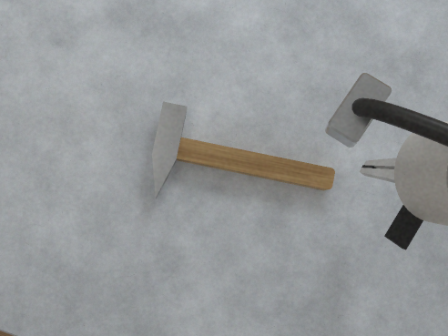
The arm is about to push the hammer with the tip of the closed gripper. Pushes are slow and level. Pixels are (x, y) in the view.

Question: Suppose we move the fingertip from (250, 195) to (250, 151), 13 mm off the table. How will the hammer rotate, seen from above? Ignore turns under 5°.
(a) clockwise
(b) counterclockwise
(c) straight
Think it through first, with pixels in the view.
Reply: In the view, it goes mostly up.
The center of mass is at (176, 145).
The push's line passes right of the center of mass.
Pushing up, right of the center of mass, turns it counterclockwise.
Answer: b
